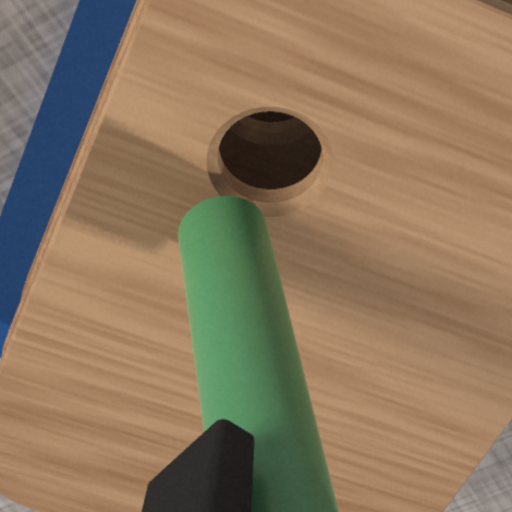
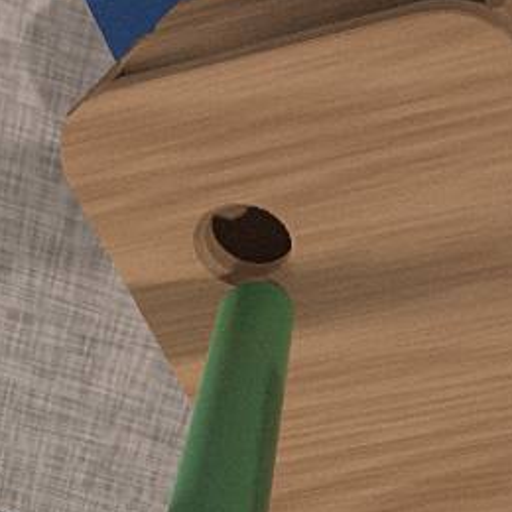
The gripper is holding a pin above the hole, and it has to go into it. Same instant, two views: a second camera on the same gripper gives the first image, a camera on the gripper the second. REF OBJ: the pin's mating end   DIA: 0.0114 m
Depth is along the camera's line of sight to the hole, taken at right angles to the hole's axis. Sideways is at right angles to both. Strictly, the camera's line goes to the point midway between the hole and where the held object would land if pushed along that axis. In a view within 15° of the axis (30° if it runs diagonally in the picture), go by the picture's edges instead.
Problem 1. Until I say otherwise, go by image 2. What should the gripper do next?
Swing the pin's tail end 7° to the left and 7° further from the camera, pivoting on its tip. Move the pin 0.54 cm to the left and 0.95 cm nearer to the camera. Then guide it straight in.
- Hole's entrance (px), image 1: [270, 163]
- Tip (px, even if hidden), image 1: [221, 227]
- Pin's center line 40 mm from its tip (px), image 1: [268, 472]
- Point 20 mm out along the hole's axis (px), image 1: [268, 256]
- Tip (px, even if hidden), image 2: [258, 308]
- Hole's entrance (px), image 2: [245, 246]
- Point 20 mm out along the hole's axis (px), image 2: [202, 340]
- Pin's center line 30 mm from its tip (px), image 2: [228, 458]
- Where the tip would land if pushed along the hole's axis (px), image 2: [259, 304]
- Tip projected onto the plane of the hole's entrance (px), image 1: [222, 223]
